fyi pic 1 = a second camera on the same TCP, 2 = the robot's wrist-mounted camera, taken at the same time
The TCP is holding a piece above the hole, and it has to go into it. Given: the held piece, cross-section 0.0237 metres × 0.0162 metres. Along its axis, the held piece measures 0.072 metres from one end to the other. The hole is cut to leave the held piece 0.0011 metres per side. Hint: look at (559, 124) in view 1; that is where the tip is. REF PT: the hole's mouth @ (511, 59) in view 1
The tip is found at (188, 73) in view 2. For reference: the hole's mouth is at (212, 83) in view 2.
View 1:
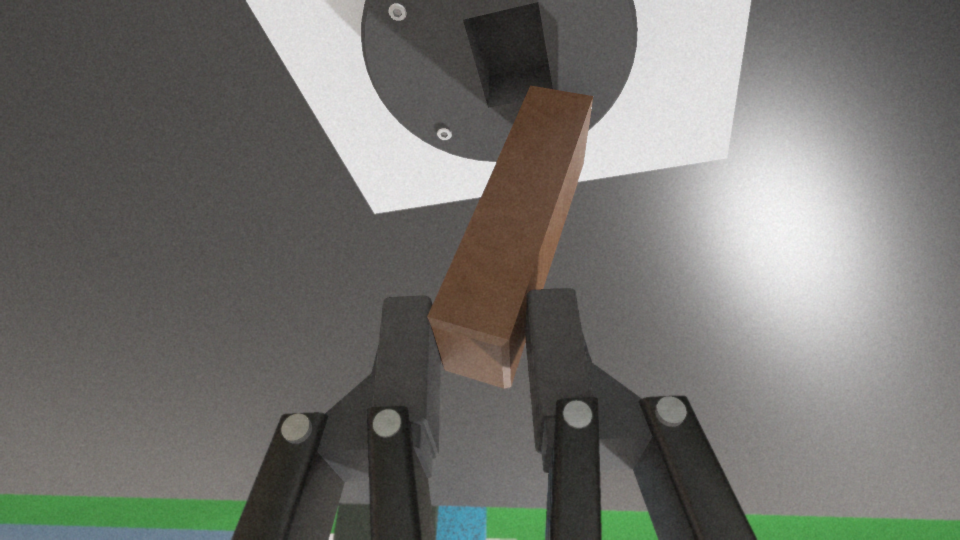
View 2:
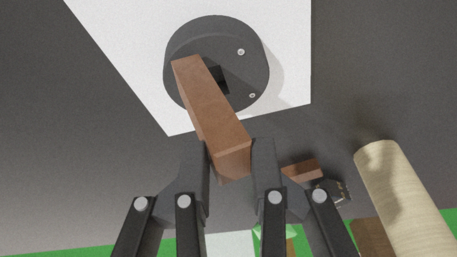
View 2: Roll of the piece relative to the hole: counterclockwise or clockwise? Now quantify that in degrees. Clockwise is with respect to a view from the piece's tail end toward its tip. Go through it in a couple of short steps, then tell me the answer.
Across its tip, its midline runs from (176, 77) to (198, 70)
Matched to the hole, that would run from (177, 78) to (198, 68)
So it's rolled about 11° clockwise
Answer: clockwise, 11 degrees

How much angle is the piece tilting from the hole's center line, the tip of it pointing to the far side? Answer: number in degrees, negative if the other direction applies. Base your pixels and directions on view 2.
6

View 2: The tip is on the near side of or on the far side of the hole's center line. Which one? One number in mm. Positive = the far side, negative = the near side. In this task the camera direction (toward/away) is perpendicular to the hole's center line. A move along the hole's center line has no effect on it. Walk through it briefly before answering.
View 2: tip at (188, 73), hole at (212, 83)
View 1: tip at (559, 124), hole at (511, 59)
Let g be the gap along the axis, d the offset away from view 2's camera, and s the offset to the right in view 2
s ≈ -14.8 mm
In view 2 it looks -6.6 mm out along the axis: 0.66 g + 0.75 d + 0.05 s = -6.6
In view 1 it looks 16.6 mm out along the axis: 0.52 g - 0.85 d - 0.09 s = 16.6
Solving: g = 6.8 mm, d = -13.8 mm
Answer: -13.8

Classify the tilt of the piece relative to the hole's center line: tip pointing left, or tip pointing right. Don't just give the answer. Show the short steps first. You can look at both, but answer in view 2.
Tip at (188, 73)
50 mm back along its center line: (216, 130)
If it were straight, that would be at (186, 141)
The difference has a component of 30.6 px right
At about 2.12 px/mm, that's 30.6 / 2.12 = 14.4 mm
Its tail end leans asin(14.4 / 50) = 17° that way, so its tip points left
Answer: left
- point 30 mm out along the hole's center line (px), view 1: (510, 135)
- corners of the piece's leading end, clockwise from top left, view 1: (536, 87), (589, 96), (581, 157), (534, 148)
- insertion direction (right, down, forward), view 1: [0.04, -0.80, 0.60]
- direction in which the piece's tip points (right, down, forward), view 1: [0.33, -0.80, 0.50]
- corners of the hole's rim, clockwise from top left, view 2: (191, 72), (219, 64), (230, 93), (205, 99)
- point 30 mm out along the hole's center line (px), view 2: (214, 117)
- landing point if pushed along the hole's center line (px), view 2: (188, 66)
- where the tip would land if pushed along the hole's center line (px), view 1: (558, 108)

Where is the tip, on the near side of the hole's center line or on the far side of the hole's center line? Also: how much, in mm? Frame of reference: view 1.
far side, 16.3 mm

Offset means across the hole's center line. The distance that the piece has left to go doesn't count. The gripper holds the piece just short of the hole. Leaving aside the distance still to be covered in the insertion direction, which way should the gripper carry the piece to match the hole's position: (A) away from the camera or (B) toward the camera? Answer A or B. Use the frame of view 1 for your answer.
B
